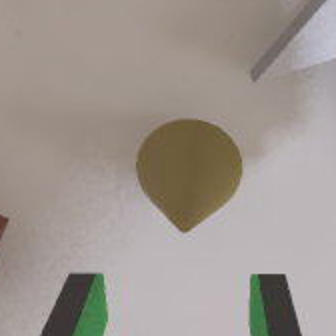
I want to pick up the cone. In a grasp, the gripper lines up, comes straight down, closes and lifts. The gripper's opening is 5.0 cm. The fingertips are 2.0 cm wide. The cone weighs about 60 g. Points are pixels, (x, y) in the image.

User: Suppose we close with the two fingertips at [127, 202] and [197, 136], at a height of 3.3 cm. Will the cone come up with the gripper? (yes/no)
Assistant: no
